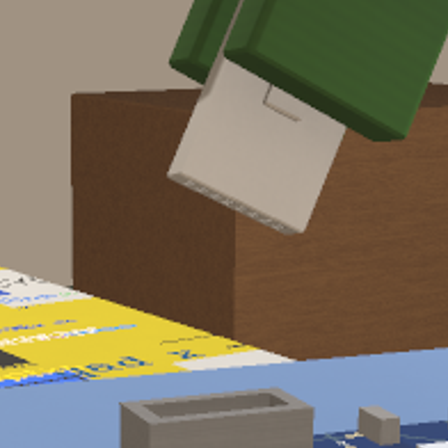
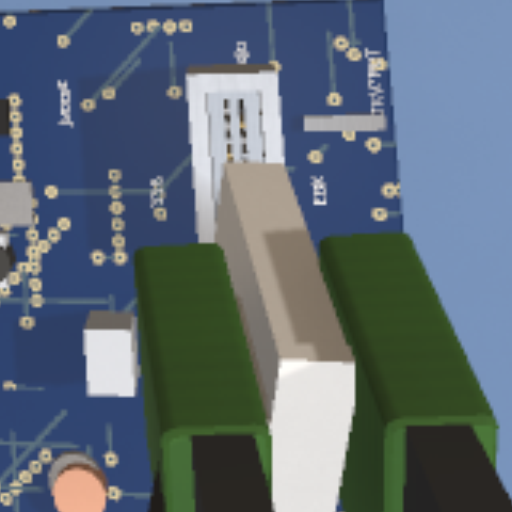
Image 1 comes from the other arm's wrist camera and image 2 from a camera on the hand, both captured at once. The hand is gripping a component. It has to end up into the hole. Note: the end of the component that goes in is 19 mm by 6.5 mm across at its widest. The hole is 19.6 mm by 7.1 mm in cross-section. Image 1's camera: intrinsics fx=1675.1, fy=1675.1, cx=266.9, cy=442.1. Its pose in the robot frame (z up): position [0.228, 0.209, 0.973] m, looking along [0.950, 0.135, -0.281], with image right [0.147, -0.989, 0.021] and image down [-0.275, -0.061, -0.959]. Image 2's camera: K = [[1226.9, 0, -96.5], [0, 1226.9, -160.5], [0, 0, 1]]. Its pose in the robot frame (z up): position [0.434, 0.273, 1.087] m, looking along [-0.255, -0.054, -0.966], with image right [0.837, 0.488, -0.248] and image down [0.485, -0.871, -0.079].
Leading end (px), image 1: (234, 205)
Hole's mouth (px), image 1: (216, 404)
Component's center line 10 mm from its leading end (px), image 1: (262, 138)
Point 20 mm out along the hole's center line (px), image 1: (218, 263)
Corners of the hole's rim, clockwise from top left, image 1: (141, 405), (269, 392), (290, 404), (160, 417)
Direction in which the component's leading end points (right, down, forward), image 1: [-0.38, 0.92, -0.06]
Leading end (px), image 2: (244, 230)
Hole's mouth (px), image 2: (238, 165)
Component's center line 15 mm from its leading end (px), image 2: (272, 329)
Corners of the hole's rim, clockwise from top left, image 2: (205, 92), (260, 91), (271, 240), (216, 239)
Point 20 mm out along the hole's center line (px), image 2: (240, 195)
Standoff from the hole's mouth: 28 mm
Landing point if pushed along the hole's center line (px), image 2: (240, 183)
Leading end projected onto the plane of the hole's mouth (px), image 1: (231, 403)
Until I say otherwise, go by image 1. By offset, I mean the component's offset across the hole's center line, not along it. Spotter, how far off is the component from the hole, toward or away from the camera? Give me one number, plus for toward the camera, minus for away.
-1 mm
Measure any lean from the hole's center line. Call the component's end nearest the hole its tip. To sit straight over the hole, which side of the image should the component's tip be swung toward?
Right
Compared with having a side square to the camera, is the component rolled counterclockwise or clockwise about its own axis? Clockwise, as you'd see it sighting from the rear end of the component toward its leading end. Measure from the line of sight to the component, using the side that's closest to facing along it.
Counterclockwise
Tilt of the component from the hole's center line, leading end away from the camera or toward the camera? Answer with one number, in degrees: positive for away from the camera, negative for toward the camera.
-19.3
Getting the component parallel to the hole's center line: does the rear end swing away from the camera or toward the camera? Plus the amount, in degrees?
Toward, 19.3°
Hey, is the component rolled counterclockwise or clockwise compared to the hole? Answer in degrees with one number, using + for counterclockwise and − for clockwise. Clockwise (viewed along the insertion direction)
-7.2
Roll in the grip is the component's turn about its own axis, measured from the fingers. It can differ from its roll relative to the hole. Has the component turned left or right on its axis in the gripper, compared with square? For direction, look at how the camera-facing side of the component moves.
Left
